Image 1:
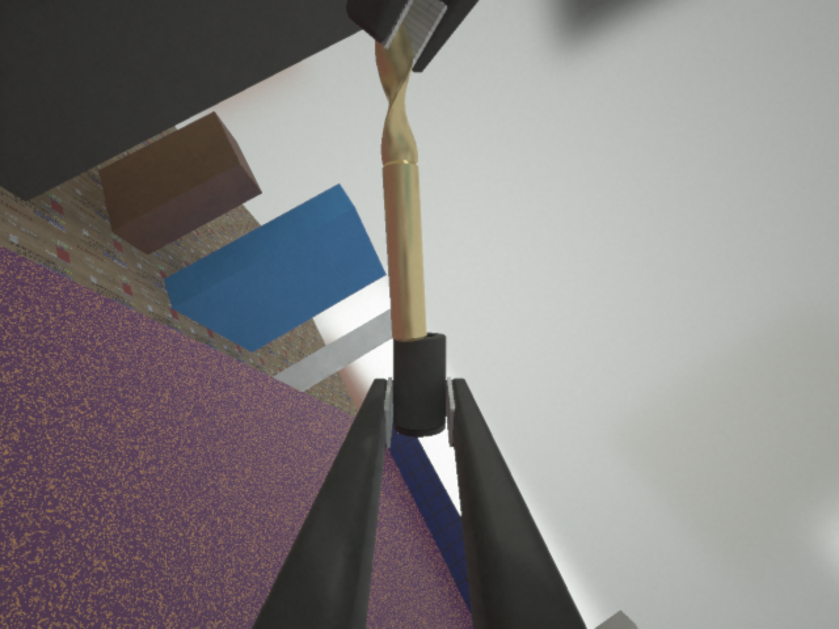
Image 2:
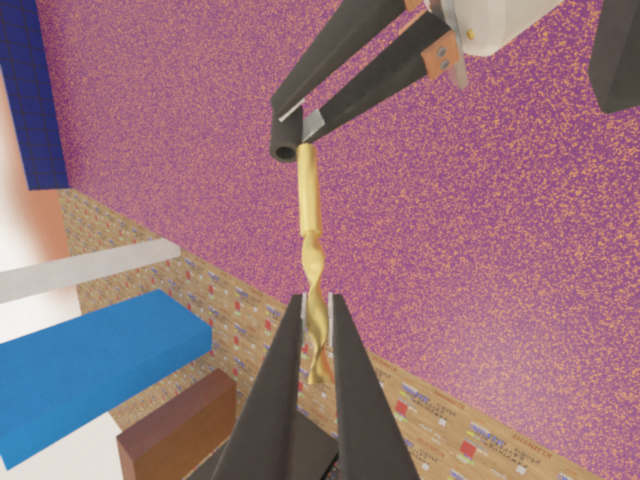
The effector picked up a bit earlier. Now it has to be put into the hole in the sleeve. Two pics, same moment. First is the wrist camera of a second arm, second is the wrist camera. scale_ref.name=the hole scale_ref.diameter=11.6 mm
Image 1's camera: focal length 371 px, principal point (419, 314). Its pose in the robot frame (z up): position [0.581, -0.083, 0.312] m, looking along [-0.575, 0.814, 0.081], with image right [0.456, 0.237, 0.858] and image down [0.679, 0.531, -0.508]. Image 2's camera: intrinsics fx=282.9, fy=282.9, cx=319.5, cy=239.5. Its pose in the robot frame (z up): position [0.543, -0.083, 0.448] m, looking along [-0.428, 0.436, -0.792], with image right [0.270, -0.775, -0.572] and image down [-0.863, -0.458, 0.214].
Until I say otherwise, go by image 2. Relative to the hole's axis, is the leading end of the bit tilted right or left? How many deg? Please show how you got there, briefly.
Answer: Leading end at (306, 148)
50 mm back along its center line: (311, 229)
If it were straight, that would be at (304, 229)
The difference has a component of 7.3 px right
At about 2.0 px/mm, that's 7.3 / 2.0 = 3.6 mm
Its rear end leans asin(3.6 / 50) = 4° that way, so its leading end points left
So: left, 4°
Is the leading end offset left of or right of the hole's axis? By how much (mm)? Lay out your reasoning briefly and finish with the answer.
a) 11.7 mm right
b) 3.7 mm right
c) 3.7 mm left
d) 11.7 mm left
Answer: Leading end at (306, 148), hole at (285, 153)
Gap along the axis ≈ 0.5 mm
Pushed straight in, it lands at (306, 148)
Its miss has a component of 20.5 px right
Scale that way ≈ 1.75 px/mm
Offset = 20.5 / 1.75 = 11.7 mm
So: a
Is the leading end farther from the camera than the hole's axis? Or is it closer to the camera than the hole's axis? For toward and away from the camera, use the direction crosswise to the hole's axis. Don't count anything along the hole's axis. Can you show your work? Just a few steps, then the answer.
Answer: Image 2: leading end at (306, 148), hole at (285, 153)
Image 1: leading end at (409, 338), hole at (419, 335)
Let g be the gap along the axis, d the offset away from image 2's camera, and s the offset to the right in image 2
s ≈ 11.7 mm
In image 2 it looks -3.5 mm out along the axis: 0.78 g + 0.63 d - 0.03 s = -3.5
In image 1 it looks -3.1 mm across the axis (right is positive): -0.77 d - 0.64 s = -3.1
Solving: g = 0.6 mm, d = -5.7 mm
So: closer
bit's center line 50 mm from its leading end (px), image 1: (400, 176)
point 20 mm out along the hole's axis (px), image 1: (419, 278)
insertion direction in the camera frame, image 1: [0.00, 1.00, 0.07]
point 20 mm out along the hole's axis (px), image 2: (283, 182)
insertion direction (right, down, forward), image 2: [0.00, -0.93, 0.38]
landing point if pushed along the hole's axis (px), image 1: (409, 340)
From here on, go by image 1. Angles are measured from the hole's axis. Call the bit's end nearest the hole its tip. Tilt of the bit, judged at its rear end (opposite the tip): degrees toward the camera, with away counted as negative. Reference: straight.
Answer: 3°
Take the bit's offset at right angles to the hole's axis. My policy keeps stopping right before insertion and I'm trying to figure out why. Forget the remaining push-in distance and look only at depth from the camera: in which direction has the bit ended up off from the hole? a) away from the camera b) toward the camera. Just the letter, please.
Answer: b
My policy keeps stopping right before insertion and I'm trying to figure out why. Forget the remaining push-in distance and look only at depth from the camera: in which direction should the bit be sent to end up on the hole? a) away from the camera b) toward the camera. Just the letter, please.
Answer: a
